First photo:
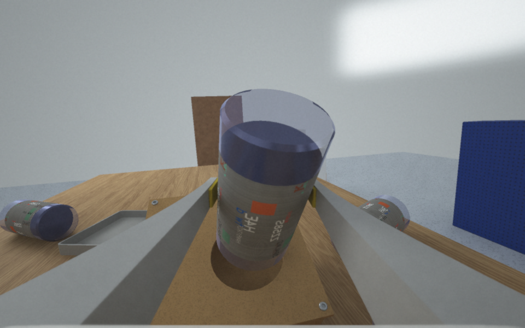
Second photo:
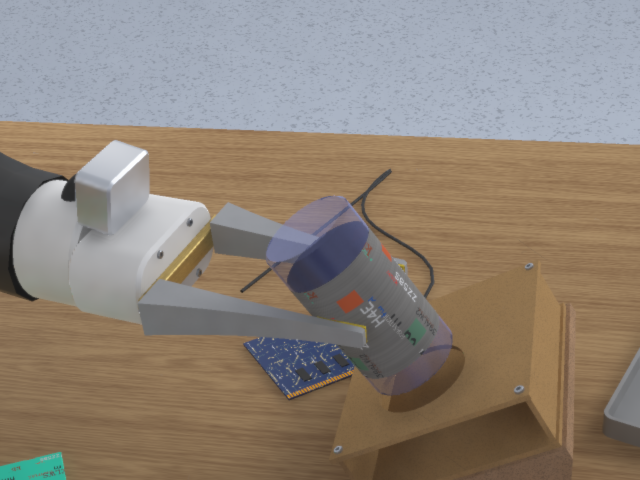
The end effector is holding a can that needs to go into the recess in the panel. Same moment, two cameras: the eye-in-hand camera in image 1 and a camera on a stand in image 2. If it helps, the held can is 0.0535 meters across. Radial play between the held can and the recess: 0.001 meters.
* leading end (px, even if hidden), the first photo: (252, 236)
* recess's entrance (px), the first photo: (247, 253)
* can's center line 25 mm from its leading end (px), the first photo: (257, 216)
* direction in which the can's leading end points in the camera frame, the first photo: [-0.14, 0.75, 0.65]
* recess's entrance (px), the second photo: (421, 377)
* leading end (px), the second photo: (414, 361)
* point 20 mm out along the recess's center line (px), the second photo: (404, 351)
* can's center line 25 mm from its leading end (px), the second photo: (388, 330)
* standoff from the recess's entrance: 15 mm
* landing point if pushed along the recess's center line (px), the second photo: (426, 380)
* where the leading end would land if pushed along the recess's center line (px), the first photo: (251, 247)

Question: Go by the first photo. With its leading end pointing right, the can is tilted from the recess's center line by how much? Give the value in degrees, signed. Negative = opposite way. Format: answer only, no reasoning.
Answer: -4.7

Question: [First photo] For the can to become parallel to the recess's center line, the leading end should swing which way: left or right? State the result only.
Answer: right

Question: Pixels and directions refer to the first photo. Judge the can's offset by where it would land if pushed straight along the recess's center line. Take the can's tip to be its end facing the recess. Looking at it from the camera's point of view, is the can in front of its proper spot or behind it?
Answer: behind

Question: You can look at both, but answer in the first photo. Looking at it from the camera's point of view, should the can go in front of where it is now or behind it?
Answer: front

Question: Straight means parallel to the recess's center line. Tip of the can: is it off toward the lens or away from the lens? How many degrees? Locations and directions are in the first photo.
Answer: Away from the lens, 2.9°

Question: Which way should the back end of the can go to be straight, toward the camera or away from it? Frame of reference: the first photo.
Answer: Away from the camera, by 2.9°.

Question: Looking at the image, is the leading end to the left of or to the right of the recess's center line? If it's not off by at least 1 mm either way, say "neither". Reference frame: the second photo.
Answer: right
